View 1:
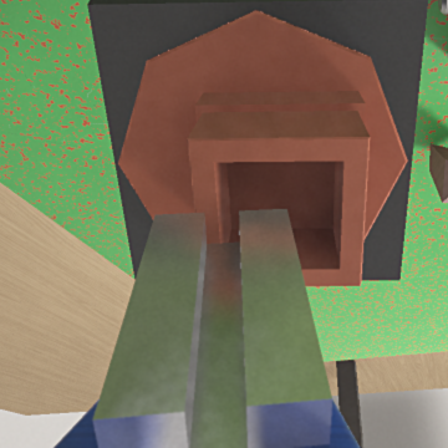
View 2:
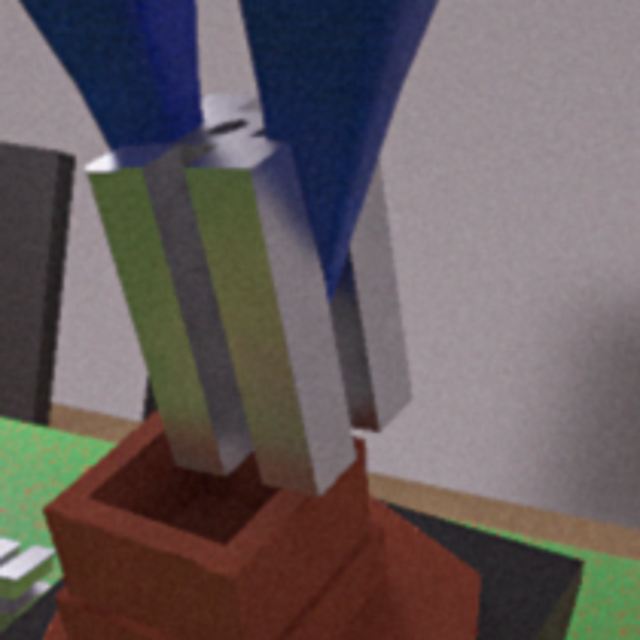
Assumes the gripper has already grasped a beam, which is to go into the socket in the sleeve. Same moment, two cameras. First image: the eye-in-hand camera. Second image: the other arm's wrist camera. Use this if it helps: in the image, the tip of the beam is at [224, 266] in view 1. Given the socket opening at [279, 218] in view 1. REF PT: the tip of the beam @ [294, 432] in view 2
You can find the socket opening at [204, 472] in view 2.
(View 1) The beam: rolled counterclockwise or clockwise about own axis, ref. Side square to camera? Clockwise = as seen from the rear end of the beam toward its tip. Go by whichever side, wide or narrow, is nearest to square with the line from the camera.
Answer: counterclockwise
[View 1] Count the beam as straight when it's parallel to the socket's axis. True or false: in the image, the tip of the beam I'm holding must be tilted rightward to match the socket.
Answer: True
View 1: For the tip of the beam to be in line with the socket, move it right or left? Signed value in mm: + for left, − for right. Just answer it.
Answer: -12
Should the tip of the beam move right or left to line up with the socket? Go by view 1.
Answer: right
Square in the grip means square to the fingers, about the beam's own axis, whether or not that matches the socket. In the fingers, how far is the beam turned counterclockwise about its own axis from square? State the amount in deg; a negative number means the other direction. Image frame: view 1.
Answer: -1
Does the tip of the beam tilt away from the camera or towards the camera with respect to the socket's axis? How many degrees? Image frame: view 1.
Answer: 1° away
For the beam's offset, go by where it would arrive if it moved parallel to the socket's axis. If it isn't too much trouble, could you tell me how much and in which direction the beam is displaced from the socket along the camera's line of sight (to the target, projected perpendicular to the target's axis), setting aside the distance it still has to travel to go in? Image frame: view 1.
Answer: 12 mm away from the camera
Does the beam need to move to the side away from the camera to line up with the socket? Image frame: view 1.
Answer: No
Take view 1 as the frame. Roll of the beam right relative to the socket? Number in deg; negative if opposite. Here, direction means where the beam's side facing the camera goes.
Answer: 1
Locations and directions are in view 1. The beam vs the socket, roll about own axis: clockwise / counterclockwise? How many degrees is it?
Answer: 1° clockwise
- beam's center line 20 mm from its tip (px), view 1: [223, 325]
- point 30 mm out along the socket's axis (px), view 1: [276, 301]
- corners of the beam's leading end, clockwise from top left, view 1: [155, 214], [286, 208], [285, 311], [166, 319]
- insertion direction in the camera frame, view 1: [0.02, -0.38, 0.92]
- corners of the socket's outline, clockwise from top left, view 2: [86, 497], [186, 409], [321, 447], [225, 546]
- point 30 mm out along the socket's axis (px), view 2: [177, 318]
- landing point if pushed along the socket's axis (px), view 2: [297, 461]
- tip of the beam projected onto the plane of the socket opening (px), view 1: [227, 251]
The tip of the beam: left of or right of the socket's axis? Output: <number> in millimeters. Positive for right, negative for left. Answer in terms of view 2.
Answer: 16
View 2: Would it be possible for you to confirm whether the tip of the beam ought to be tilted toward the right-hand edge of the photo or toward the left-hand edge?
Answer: It ought to be tilted toward the left-hand edge.
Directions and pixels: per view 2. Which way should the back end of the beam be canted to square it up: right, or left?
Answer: It should be canted right.
